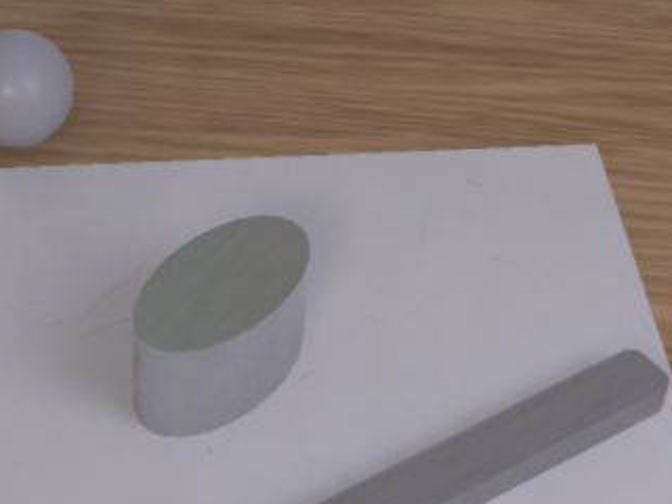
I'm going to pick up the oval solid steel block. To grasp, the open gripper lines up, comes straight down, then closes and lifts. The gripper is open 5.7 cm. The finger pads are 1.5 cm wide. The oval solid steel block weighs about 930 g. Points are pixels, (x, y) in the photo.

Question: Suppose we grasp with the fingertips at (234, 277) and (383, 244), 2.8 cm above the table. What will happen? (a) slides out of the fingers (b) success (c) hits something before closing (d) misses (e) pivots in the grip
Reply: c
